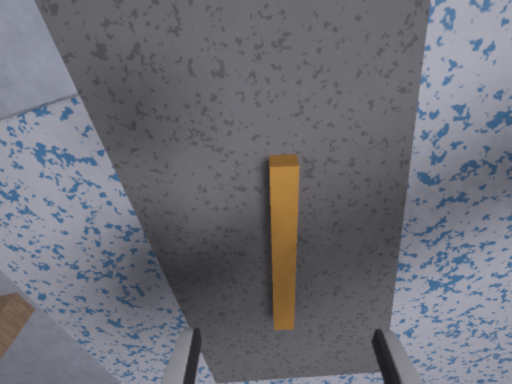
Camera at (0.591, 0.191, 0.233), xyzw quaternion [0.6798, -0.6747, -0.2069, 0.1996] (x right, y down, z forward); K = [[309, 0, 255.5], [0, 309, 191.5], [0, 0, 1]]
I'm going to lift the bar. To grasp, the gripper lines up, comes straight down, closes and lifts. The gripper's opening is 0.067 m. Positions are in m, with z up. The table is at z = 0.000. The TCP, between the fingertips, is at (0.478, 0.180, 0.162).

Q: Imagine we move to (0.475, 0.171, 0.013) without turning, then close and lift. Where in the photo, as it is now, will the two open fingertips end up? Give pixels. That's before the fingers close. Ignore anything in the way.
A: (242, 162) and (326, 162)

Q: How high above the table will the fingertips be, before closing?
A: 0.013 m

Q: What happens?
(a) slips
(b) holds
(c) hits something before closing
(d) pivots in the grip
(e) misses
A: b
